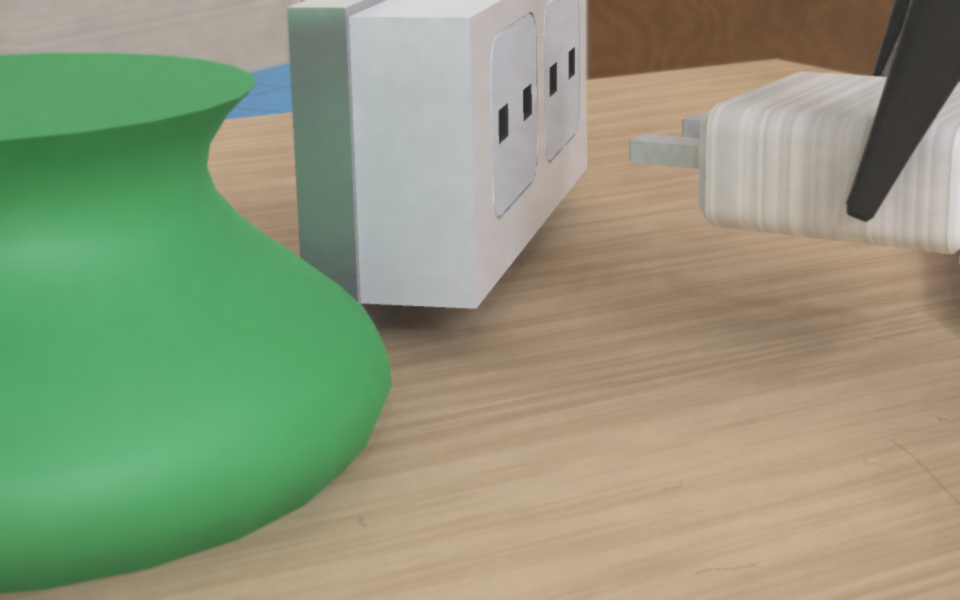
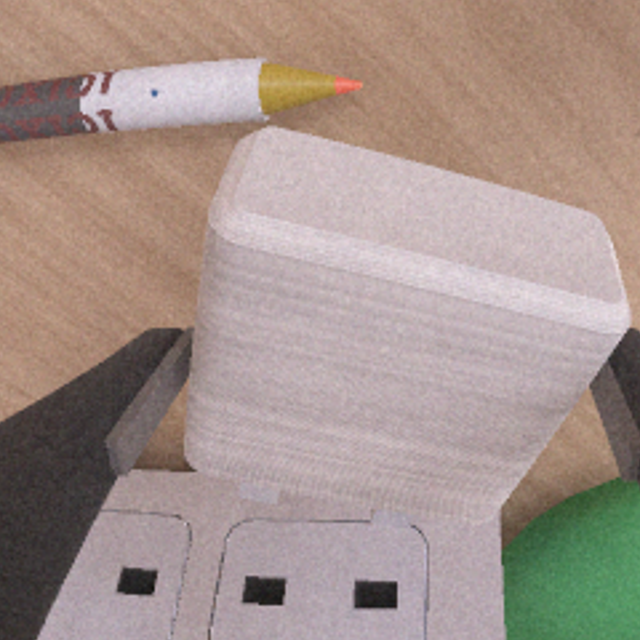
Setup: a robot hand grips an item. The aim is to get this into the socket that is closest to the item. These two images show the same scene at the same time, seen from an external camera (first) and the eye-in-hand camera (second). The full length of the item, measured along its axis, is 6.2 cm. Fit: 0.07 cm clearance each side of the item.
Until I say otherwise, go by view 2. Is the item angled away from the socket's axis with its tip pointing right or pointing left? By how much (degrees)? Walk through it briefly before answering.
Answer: Tip at (324, 505)
50 mm back along its center line: (407, 288)
If it were straight, that would be at (272, 272)
The difference has a component of 126.8 px right
At about 8.62 px/mm, that's 126.8 / 8.62 = 14.7 mm
Its rear end leans asin(14.7 / 50) = 17° that way, so its tip points left
Final answer: 17 deg left
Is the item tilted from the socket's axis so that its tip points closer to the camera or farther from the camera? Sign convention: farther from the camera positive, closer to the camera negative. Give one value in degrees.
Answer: 6
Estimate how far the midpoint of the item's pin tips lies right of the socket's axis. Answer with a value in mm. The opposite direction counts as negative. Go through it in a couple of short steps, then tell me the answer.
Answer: Tip at (324, 505), socket at (319, 593)
Gap along the axis ≈ 28.1 mm
Pushed straight in, it lands at (343, 580)
Its miss has a component of 26.8 px right
Scale that way ≈ 5.09 px/mm
Offset = 26.8 / 5.09 = 5.3 mm
Final answer: 5.3
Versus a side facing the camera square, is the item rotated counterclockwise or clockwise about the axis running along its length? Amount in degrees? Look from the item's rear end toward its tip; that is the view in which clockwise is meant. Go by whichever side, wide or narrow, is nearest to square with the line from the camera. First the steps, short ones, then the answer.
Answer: Across its tip, its midline runs from (239, 488) to (406, 520)
Square to the camera, that would run from (244, 473) to (404, 535)
So it's rolled about 12° counterclockwise
Final answer: 12 deg counterclockwise
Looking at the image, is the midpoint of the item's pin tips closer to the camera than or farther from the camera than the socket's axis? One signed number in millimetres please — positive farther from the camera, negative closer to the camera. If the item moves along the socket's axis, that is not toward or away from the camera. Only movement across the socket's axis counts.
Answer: 1.4
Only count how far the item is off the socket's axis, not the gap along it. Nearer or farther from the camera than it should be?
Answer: farther
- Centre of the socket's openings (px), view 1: (515, 112)
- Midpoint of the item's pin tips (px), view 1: (662, 136)
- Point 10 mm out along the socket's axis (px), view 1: (568, 113)
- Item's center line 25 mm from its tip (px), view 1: (792, 148)
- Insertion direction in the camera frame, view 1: [-0.97, -0.04, 0.22]
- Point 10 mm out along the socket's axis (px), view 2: (311, 570)
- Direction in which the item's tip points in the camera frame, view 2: [-0.31, 0.66, 0.68]
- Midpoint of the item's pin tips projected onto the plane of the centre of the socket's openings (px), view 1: (511, 133)
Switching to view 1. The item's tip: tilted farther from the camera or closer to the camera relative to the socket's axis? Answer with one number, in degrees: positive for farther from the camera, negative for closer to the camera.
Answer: 18
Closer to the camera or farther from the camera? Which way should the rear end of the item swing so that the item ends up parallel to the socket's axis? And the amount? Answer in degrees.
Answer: 18 deg farther
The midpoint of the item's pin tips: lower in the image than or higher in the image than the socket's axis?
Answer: Lower
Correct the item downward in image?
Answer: No
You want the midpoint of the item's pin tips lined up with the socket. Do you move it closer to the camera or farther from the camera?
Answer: Farther
